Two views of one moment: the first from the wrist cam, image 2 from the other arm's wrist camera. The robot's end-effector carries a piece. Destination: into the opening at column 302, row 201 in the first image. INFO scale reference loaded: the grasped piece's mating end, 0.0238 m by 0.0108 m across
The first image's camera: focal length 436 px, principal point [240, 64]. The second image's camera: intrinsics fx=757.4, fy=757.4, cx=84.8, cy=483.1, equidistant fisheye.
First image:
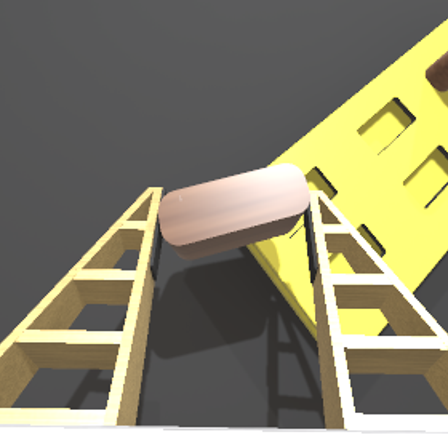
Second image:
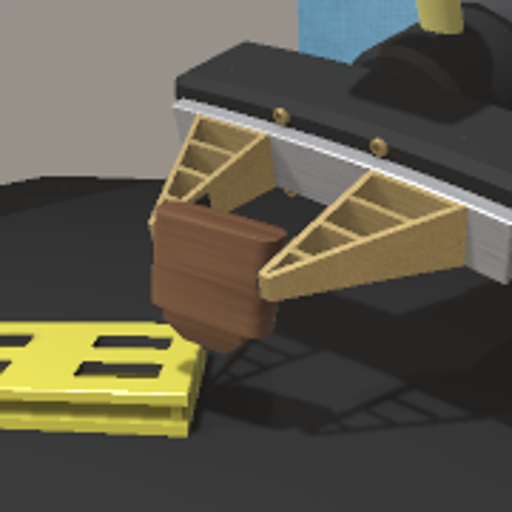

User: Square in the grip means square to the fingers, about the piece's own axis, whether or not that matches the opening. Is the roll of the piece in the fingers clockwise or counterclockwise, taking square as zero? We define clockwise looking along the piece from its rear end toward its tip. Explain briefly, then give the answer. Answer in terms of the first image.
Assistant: Across its tip, its midline runs from [212, 236] to [255, 224]
Square in the fingers, that would run from [212, 230] to [256, 231]
So it's rolled about 15° counterclockwise
Answer: counterclockwise
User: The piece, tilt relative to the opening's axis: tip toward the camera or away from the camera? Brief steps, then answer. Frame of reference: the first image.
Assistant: Tip at [234, 230]
30 mm back along its center line: [235, 207]
If it were straight, that would be at [258, 218]
The difference has a component of 16.5 px toward the camera
At about 4.13 px/mm, that's 16.5 / 4.13 = 4.0 mm
Its rear end leans asin(4.0 / 30) = 8° that way, so its tip points away from the camera
Answer: away
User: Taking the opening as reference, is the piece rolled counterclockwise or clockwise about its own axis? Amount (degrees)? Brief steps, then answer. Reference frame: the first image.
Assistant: Across its tip, its midline runs from [212, 236] to [255, 224]
Matched to the opening, that would run from [217, 245] to [251, 215]
So it's rolled about 25° clockwise
Answer: 25° clockwise
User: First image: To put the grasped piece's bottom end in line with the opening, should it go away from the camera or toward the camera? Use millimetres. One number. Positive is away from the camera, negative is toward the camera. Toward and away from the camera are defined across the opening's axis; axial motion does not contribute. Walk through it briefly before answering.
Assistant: The first image: tip at [234, 230], opening at [302, 201]
The second image: tip at [209, 342], opening at [118, 369]
Let g be the gap along the axis, d the offset away from the first image's camera, and s the offset downward in the first image
s ≈ -1.1 mm
In the first image it looks -22.1 mm out along the axis: 0.36 g + 0.93 d + 0.01 s = -22.1
In the second image it looks 6.4 mm out along the axis: 0.93 g + 0.16 d + 0.33 s = 6.4
Solving: g = 12.2 mm, d = -28.5 mm
Answer: 28.5
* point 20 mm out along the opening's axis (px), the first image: [324, 190]
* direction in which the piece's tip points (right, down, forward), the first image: [-0.01, 0.51, 0.86]
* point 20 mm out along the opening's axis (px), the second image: [115, 304]
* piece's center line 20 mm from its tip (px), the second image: [215, 275]
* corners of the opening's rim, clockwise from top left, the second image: [81, 361], [163, 363], [158, 378], [71, 376]
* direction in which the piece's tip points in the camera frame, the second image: [0.01, 0.76, 0.65]
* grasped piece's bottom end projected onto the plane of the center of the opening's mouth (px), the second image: [209, 383]
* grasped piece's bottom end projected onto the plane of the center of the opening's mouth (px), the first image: [227, 234]
